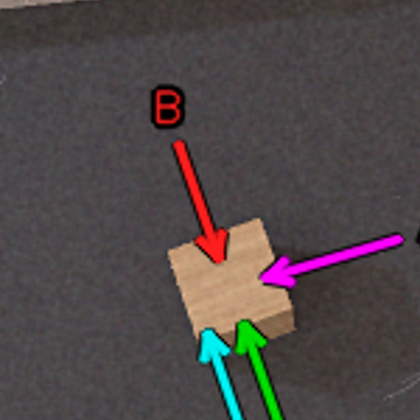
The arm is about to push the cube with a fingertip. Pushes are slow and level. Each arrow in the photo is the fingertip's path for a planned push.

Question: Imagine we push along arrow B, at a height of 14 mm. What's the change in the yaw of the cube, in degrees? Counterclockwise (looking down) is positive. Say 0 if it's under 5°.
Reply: 0

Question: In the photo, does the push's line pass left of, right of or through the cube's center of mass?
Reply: Through it

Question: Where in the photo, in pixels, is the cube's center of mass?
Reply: (232, 290)

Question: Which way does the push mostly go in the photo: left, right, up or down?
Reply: down
